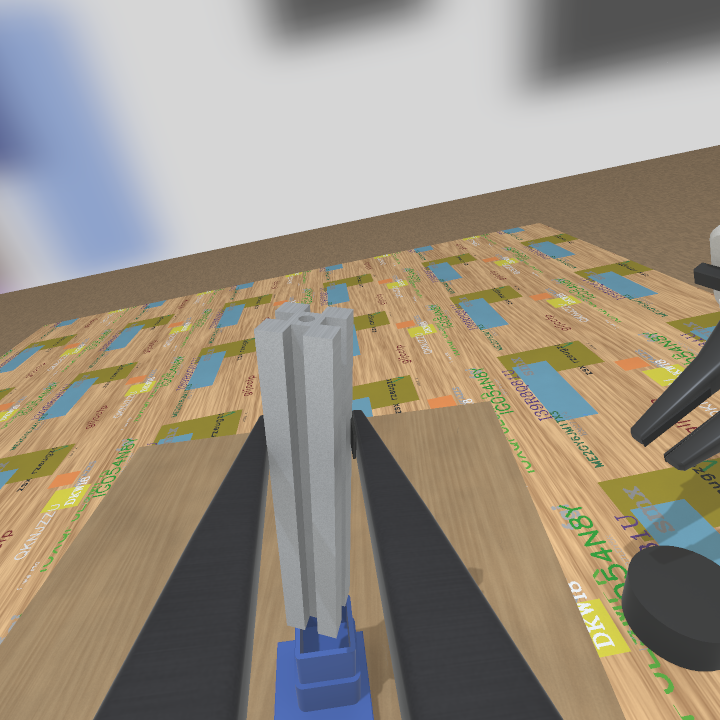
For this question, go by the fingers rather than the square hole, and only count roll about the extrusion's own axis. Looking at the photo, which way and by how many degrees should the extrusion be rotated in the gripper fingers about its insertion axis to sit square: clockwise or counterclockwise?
counterclockwise, 20.6°
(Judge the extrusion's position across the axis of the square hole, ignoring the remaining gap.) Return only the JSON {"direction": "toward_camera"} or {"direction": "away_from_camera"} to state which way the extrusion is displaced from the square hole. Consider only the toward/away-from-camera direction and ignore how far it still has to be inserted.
{"direction": "toward_camera"}
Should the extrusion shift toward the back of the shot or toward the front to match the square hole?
Toward the back
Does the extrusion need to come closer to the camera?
No.
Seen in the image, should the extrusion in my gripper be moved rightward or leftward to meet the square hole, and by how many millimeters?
Rightward, 1.4 mm
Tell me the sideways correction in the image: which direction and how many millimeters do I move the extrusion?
Right, 1.4 mm
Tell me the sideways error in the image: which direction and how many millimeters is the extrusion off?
Left, 1.4 mm
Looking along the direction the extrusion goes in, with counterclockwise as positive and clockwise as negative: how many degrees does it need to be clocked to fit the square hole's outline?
20.6°
